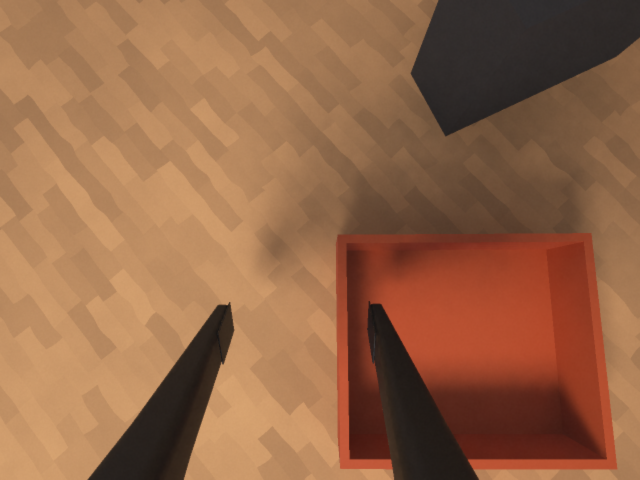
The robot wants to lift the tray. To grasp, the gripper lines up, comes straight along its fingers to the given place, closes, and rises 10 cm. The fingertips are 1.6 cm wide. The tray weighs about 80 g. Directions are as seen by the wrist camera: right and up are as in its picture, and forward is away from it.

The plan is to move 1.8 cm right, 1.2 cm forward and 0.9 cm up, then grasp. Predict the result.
It's held firmly, and lifts cleanly.

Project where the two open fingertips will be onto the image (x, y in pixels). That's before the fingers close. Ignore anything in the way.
(273, 292) and (400, 291)

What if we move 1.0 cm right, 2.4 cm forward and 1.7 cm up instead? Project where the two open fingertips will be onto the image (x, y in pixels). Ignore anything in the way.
(261, 275) and (381, 274)

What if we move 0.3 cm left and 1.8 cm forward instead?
(235, 309) and (358, 308)
